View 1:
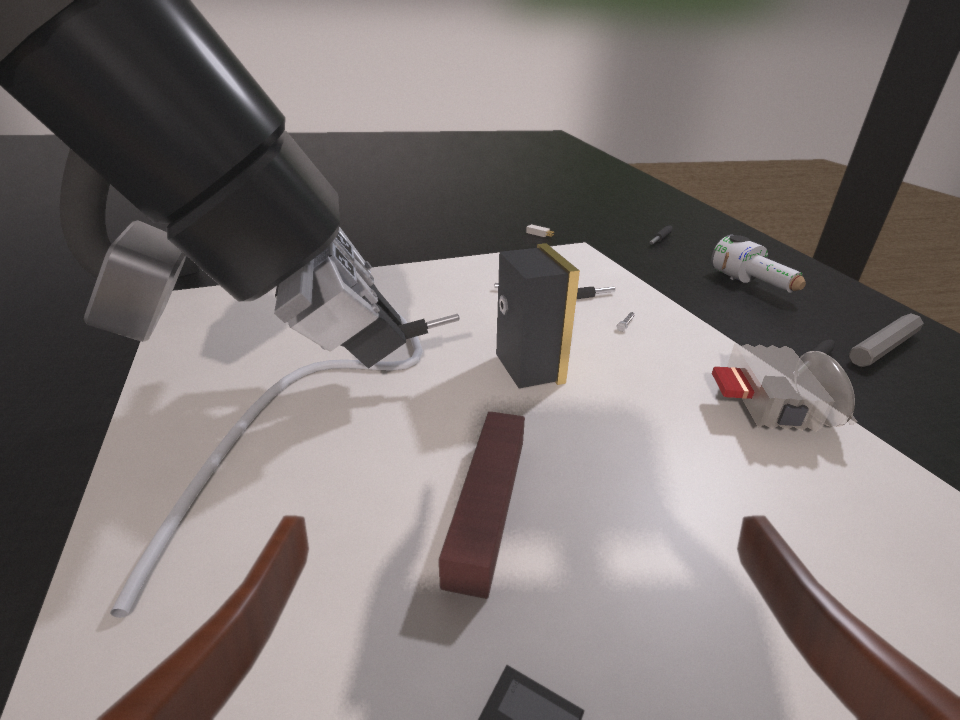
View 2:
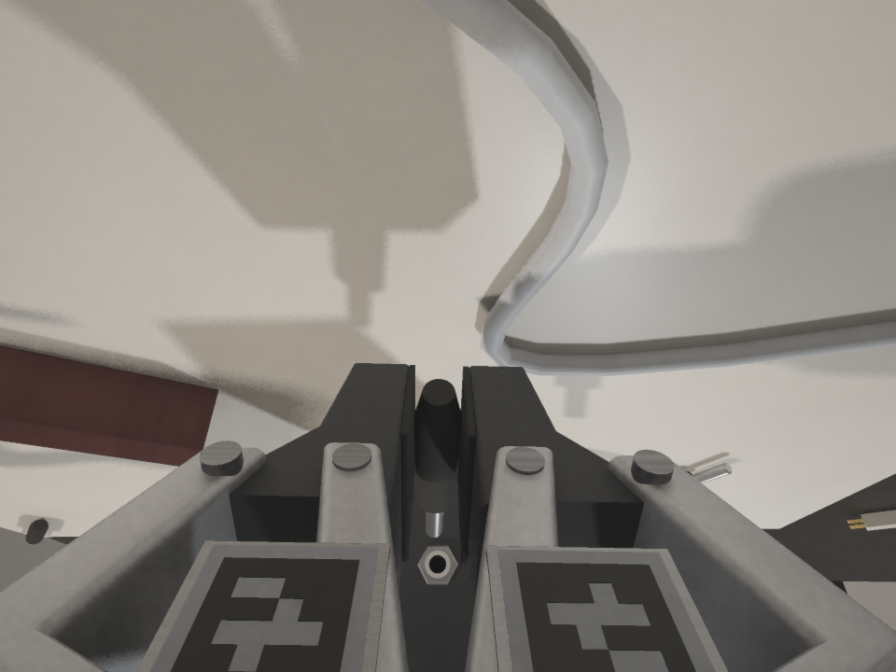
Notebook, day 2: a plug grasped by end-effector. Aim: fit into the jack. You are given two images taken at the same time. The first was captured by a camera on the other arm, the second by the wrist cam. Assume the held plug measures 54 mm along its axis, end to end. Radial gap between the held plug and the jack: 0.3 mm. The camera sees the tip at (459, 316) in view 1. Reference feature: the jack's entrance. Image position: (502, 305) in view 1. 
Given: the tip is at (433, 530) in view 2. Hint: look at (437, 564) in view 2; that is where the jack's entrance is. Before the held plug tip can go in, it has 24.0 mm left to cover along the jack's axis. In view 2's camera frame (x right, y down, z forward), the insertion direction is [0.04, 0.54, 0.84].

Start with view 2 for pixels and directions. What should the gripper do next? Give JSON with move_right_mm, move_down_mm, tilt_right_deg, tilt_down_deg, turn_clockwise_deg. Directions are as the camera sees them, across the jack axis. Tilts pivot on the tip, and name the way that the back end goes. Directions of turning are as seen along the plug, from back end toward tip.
{"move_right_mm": -0.5, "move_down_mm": 3.7, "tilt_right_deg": -4, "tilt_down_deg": 11, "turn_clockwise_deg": 0}
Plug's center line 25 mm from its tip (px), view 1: (413, 329)
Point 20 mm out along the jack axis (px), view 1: (466, 310)
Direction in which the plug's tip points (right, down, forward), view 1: [0.95, -0.27, 0.13]
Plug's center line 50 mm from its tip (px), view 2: (438, 405)
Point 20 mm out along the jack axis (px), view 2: (432, 550)
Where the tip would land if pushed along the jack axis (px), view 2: (439, 549)
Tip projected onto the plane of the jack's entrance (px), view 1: (501, 310)
